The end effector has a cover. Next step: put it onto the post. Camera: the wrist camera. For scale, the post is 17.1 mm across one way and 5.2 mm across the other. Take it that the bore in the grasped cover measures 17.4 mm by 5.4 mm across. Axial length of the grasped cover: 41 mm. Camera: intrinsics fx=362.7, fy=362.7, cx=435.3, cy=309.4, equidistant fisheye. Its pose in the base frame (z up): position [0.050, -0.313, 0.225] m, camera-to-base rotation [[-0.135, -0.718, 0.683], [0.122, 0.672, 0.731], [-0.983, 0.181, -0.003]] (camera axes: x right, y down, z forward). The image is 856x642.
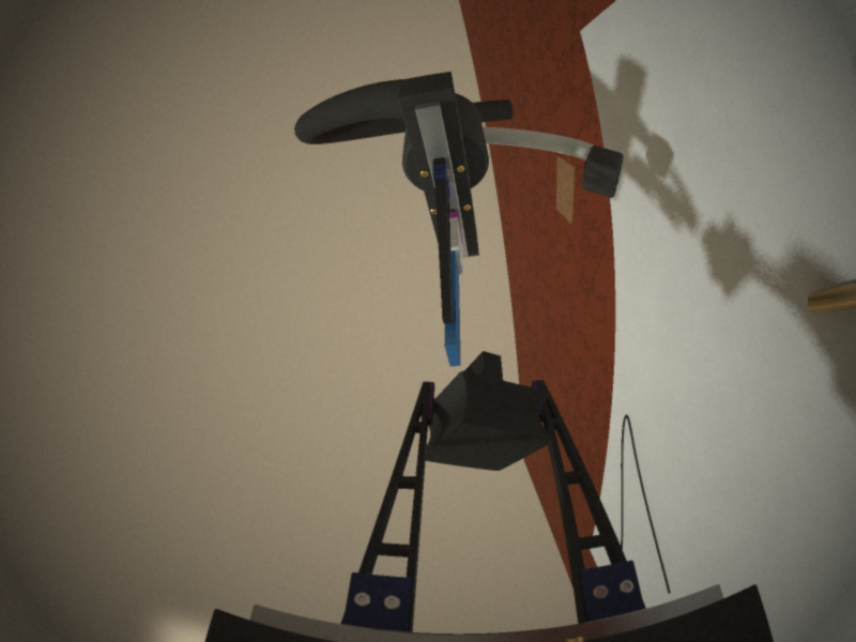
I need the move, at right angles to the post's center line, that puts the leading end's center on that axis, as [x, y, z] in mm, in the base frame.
[2.0, 0.2, 12.1]
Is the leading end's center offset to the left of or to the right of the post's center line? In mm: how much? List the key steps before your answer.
Leading end at (480, 365), post at (452, 356)
Gap along the axis ≈ 6.0 mm
Pushed straight on, it lands at (479, 354)
Its miss has a component of 26.8 px to the right
Scale that way ≈ 2.19 px/mm
Offset = 26.8 / 2.19 = 12.2 mm
Answer: 12.2 mm right
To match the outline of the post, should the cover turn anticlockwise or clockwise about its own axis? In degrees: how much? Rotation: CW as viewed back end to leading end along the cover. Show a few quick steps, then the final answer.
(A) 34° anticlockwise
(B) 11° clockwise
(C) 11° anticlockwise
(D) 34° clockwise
Across its leading end, its midline runs from (470, 362) to (489, 367)
Matched to the post, that would run from (469, 366) to (490, 364)
So it's rolled about 34° clockwise
Answer: A
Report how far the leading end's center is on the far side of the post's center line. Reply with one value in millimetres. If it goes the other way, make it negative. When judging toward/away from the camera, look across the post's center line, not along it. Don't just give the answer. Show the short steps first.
Leading end at (480, 365), post at (452, 356)
Gap along the axis ≈ 6.0 mm
Pushed straight on, it lands at (479, 354)
Its miss has a component of 0.8 px nearer to the camera
Scale that way ≈ 1.26 px/mm
Offset = 0.8 / 1.26 = 0.6 mm
Answer: -0.6
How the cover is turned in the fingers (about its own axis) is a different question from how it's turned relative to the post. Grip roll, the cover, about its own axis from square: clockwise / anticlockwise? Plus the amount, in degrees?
26° clockwise
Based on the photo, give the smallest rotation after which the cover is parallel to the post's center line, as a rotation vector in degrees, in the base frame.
[0, 0, 0]
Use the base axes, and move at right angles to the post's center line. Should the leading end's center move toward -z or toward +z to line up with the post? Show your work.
Move to the right ≈ -12.2 mm, along [-0.17, 0.04, -0.99]
Move further from the camera ≈ 0.7 mm, along [0.01, 1.00, 0.04]
z: -12.2 × -0.99 + 0.7 × 0.04 = 12.1 mm
Answer: +z
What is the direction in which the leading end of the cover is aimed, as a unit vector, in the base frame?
[0.99, 0.00, -0.17]
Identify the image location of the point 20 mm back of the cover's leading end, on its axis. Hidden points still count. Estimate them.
(482, 405)
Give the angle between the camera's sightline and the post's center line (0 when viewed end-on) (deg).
55
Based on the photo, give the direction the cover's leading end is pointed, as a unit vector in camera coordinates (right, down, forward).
[0.03, -0.74, 0.67]
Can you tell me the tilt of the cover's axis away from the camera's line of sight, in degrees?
56
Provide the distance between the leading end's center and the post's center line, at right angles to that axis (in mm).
12.3
